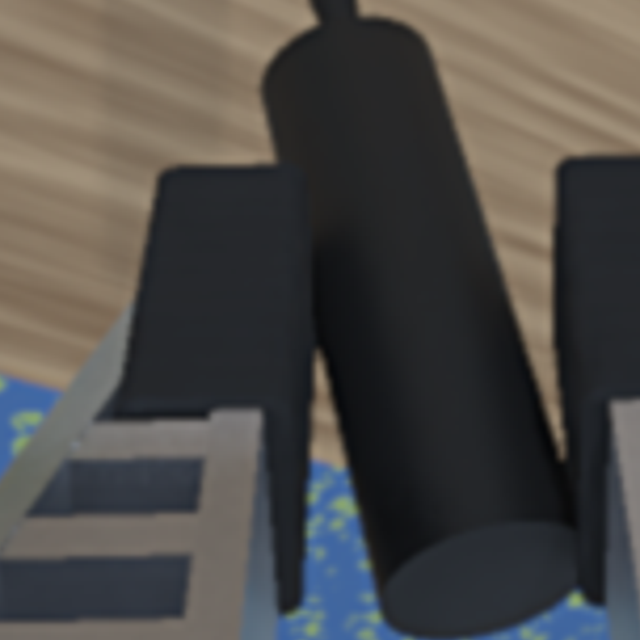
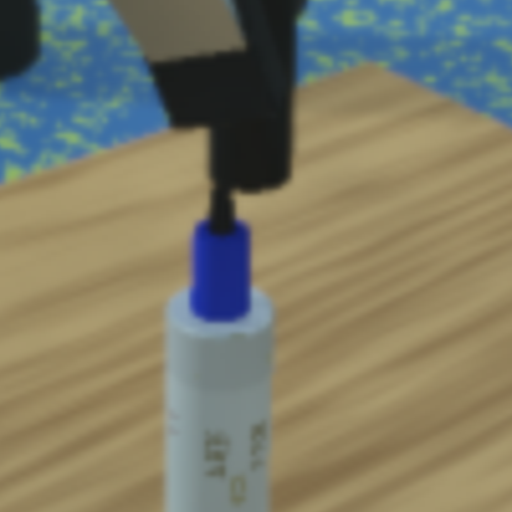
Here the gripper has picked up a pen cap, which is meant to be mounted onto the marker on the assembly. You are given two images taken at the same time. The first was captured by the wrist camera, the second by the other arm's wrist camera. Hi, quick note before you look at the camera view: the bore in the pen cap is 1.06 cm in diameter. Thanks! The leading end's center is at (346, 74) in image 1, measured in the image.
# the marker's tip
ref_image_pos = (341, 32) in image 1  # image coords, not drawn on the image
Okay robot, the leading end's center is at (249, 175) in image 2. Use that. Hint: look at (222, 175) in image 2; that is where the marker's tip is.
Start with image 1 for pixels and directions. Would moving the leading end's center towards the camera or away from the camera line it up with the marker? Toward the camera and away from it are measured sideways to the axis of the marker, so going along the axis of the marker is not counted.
towards
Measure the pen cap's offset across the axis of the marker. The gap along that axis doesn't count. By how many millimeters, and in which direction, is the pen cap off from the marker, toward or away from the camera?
4.2 mm away from the camera
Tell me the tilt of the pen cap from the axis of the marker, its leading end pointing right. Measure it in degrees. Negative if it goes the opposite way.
-1
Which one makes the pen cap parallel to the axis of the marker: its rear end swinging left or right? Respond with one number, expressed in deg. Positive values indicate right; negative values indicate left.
-1
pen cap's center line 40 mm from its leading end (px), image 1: (483, 570)
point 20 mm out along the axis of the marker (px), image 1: (395, 254)
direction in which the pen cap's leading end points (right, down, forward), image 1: [-0.23, -0.66, 0.72]
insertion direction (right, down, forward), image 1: [-0.20, -0.66, 0.72]
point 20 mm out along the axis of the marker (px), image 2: (224, 55)
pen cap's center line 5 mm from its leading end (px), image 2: (250, 146)
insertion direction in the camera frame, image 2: [-0.01, 0.95, 0.32]
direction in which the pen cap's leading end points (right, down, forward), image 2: [-0.02, 0.95, 0.30]
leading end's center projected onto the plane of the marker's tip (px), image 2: (249, 177)
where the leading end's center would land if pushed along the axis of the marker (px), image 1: (345, 71)
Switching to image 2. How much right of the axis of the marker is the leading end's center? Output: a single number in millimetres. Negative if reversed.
4.2
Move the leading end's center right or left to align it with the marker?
left
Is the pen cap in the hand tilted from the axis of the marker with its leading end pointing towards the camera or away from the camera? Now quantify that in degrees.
towards, 1°
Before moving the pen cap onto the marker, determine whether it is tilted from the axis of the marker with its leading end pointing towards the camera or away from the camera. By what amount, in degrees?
towards, 1°
